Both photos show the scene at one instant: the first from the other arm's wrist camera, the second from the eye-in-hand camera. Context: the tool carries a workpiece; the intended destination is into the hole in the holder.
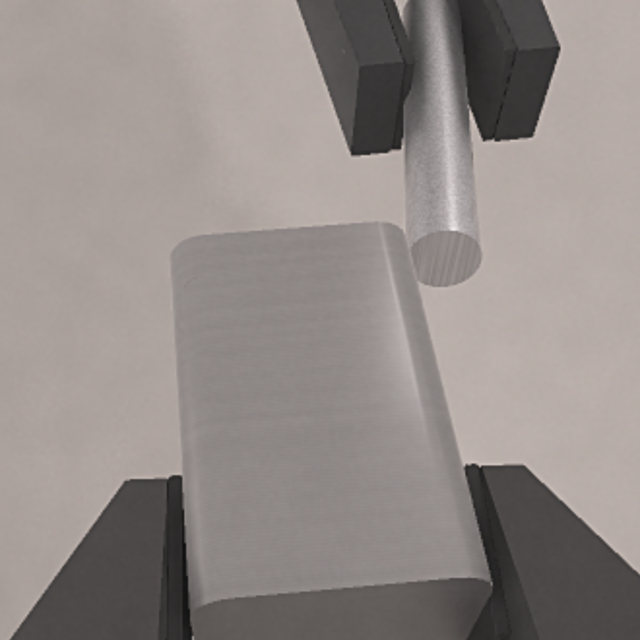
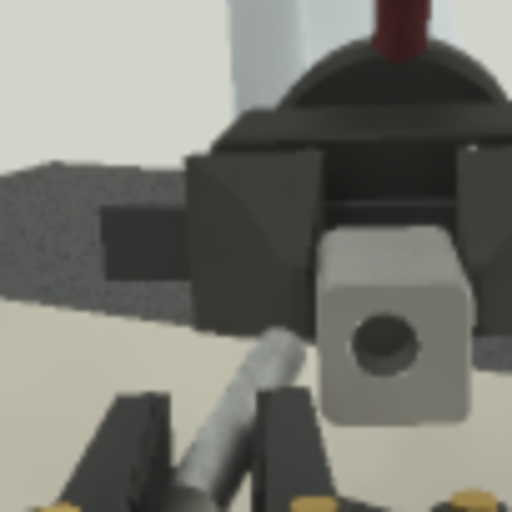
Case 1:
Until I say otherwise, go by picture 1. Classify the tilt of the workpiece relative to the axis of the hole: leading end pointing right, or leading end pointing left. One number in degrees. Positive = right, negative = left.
-9
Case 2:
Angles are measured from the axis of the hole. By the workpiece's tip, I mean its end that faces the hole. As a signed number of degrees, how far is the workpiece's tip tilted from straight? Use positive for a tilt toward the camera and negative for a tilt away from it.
+7°
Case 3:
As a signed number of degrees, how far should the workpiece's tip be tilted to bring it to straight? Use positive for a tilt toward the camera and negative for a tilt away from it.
-7°
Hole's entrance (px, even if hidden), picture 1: (301, 293)
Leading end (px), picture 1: (443, 259)
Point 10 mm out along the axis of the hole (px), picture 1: (290, 227)
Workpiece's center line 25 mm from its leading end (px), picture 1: (436, 124)
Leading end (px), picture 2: (279, 353)
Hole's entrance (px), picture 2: (385, 347)
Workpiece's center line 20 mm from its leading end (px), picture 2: (249, 407)
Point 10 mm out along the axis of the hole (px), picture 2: (387, 367)
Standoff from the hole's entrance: 3.0 mm
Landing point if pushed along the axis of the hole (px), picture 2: (280, 347)
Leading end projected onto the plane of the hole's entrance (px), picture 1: (449, 280)
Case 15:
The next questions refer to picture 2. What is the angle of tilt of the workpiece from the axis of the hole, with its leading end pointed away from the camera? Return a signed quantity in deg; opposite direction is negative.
-5
